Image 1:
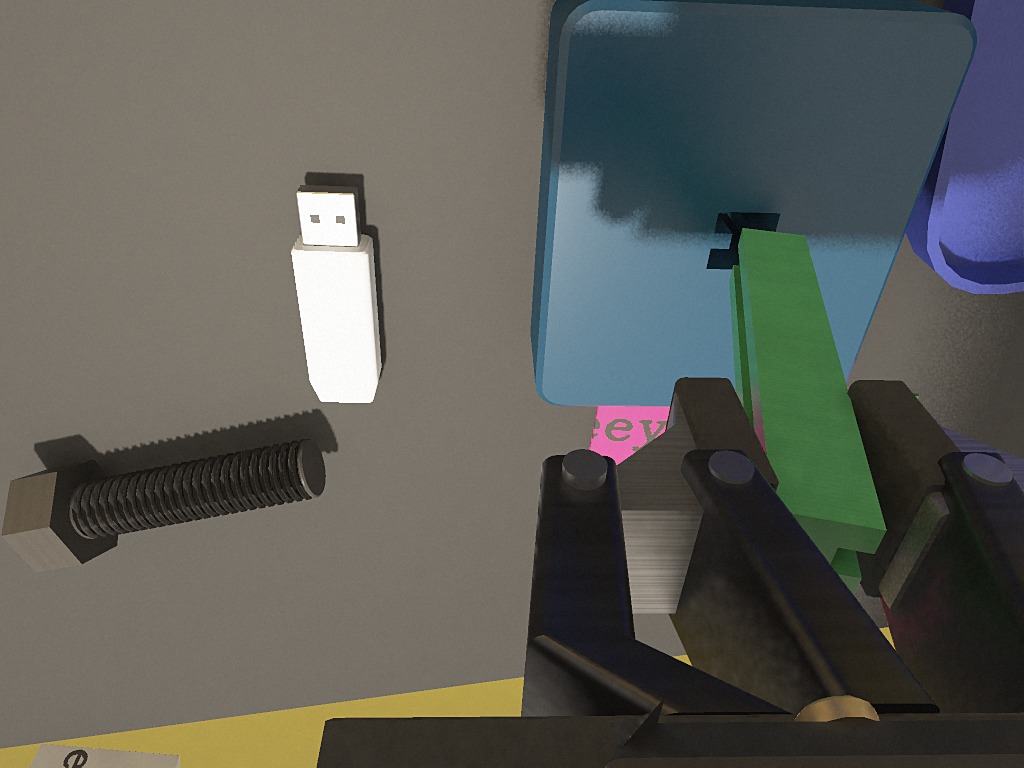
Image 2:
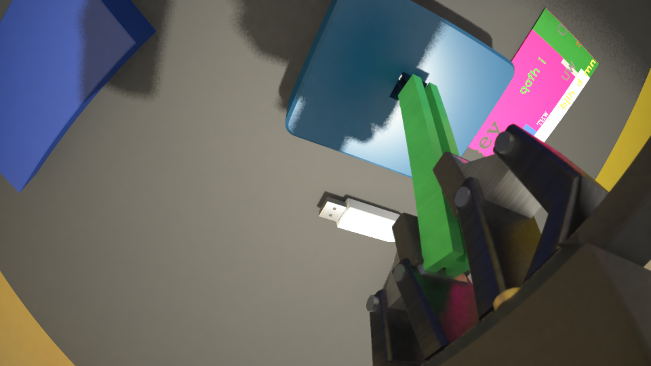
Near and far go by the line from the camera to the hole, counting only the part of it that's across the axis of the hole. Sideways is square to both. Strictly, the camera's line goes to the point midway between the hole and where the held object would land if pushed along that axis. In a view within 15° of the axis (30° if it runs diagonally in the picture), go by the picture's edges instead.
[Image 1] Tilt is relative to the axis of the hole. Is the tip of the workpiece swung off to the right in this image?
Yes.
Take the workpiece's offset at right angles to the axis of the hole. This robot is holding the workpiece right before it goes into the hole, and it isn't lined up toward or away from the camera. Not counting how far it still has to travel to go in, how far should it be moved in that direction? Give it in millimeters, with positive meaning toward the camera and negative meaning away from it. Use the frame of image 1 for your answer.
+2 mm
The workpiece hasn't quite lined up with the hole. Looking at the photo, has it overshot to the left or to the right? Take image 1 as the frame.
It has overshot to the right.
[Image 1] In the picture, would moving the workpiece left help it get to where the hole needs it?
Yes
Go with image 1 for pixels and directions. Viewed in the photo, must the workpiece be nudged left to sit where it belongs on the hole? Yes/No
Yes
